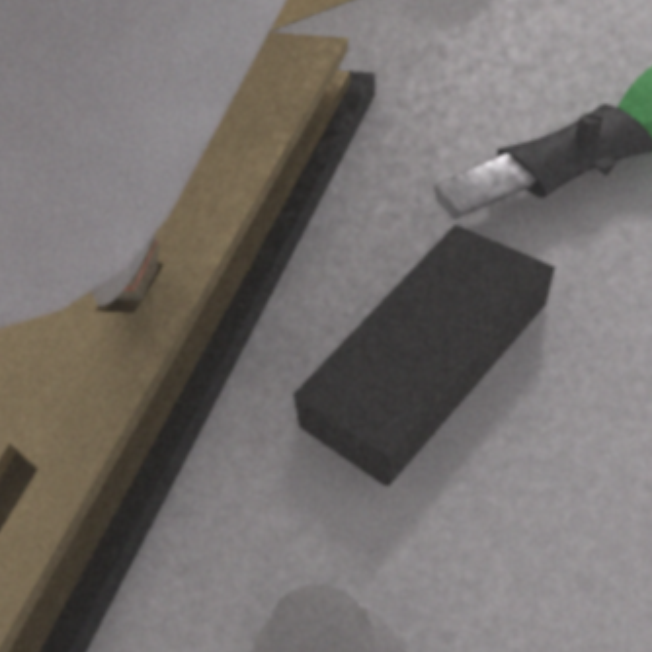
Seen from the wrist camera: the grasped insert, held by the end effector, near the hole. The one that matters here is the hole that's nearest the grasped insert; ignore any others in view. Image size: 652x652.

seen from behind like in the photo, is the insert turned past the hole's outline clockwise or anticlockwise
anticlockwise

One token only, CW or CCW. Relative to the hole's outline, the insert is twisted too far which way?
CCW

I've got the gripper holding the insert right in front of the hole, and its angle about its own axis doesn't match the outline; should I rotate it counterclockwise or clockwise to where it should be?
Rotate it 4° clockwise.

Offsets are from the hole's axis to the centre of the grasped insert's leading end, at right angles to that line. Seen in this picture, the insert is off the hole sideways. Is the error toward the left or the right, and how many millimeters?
Toward the right, 1.5 mm

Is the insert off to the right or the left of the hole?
It's off to the right.

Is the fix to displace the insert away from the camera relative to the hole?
Yes
